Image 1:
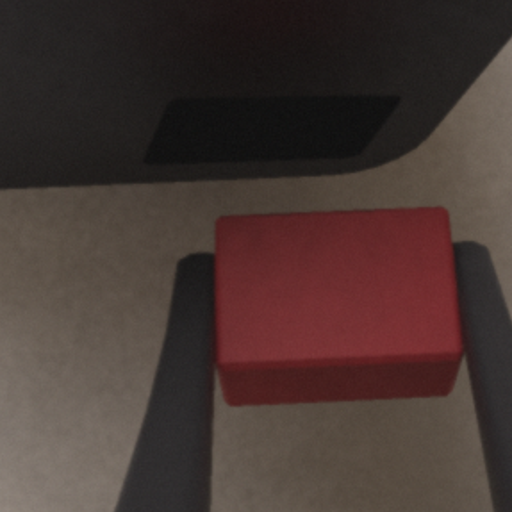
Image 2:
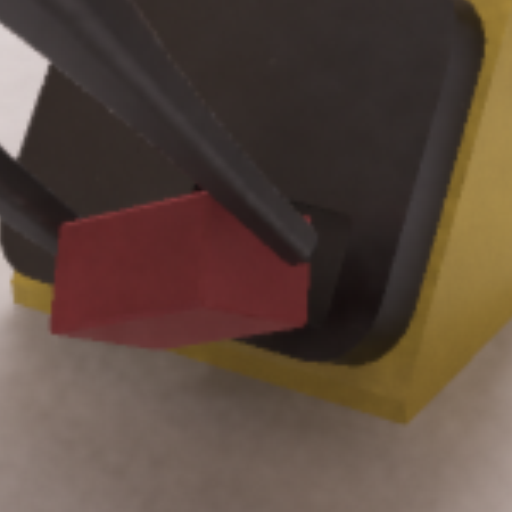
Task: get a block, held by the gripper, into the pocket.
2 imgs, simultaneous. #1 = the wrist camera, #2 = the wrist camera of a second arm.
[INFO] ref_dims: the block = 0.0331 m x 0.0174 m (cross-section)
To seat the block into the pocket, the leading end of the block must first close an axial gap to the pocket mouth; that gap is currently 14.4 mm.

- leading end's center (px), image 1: (331, 234)
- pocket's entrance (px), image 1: (272, 130)
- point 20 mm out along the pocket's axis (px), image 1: (300, 257)
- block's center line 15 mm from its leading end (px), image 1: (336, 330)
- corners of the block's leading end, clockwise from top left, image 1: (220, 215), (442, 206), (433, 252), (227, 261)
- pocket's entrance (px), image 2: (257, 250)
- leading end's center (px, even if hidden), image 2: (235, 285)
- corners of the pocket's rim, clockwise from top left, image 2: (196, 177), (355, 216), (323, 328), (163, 282)
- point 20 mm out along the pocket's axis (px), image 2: (186, 234)
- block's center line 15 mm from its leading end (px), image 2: (165, 270)
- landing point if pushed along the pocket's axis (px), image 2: (285, 294)
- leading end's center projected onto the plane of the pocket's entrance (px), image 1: (311, 148)
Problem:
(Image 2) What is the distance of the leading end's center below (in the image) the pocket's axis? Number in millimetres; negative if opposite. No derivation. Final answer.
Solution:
6.4
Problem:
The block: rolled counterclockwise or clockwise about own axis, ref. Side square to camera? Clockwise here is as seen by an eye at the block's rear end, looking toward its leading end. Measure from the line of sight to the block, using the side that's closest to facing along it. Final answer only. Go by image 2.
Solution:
counterclockwise
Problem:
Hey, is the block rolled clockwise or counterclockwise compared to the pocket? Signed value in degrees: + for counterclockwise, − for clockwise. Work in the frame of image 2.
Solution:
19
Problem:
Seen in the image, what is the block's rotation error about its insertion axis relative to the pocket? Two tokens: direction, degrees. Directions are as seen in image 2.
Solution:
anticlockwise 19
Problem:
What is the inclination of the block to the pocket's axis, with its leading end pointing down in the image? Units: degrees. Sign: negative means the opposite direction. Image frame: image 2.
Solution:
1
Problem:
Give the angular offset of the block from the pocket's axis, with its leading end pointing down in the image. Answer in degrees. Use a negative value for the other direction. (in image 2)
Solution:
1
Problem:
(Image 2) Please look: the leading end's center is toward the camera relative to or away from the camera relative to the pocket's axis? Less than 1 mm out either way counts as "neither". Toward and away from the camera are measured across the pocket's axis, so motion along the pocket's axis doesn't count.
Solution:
toward
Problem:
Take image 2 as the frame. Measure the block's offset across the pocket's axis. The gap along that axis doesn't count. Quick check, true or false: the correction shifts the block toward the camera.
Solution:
False
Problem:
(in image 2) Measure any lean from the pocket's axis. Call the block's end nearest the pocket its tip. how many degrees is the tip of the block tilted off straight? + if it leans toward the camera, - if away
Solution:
+10°
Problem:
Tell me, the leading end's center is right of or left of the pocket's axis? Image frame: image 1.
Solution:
right
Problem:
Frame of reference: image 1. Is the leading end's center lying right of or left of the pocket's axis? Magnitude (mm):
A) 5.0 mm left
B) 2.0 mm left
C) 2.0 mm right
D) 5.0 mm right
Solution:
D
